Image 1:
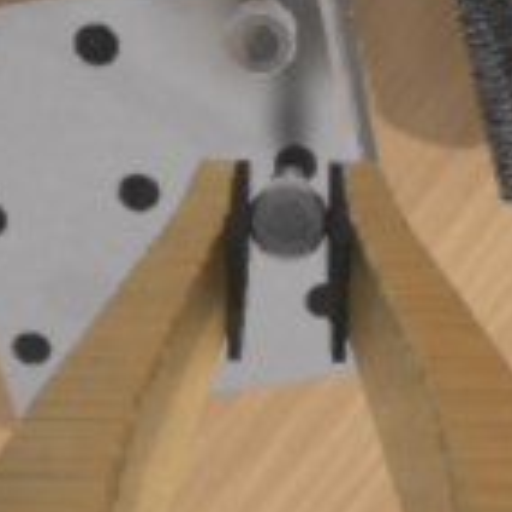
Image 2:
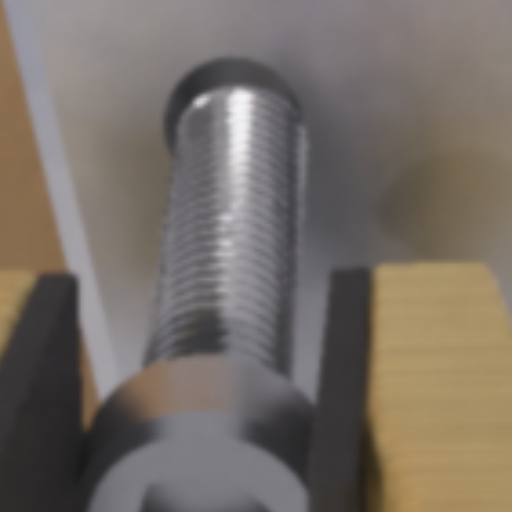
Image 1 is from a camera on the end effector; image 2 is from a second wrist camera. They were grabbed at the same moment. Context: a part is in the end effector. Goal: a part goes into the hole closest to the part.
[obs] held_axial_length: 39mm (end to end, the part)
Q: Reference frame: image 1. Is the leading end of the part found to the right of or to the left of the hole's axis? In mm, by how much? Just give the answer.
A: Left, 1.1 mm
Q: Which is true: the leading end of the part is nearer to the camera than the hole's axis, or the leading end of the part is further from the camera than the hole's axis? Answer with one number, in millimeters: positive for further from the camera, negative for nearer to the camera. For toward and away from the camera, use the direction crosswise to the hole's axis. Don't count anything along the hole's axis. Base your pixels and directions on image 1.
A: +0.1
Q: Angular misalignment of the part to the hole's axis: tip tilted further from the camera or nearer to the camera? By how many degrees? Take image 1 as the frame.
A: Further, 20.3°
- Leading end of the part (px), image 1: (289, 186)
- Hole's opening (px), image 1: (295, 165)
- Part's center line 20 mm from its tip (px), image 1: (289, 202)
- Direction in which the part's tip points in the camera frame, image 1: [0.03, -0.06, 1.00]
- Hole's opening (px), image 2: (232, 124)
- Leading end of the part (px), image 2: (241, 142)
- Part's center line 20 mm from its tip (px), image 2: (223, 317)
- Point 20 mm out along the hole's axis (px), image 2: (208, 171)
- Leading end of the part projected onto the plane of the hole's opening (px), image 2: (250, 123)
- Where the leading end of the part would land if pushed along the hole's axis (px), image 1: (290, 165)
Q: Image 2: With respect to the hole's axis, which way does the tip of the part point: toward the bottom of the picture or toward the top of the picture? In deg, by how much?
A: Up, 20.3°
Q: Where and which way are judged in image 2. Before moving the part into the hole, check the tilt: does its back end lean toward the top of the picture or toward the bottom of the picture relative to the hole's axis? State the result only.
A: Down
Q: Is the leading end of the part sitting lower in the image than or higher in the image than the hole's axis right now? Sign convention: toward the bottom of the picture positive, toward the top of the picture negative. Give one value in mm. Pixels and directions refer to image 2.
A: -0.1
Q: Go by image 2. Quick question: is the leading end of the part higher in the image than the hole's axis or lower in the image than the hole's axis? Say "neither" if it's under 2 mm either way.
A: neither
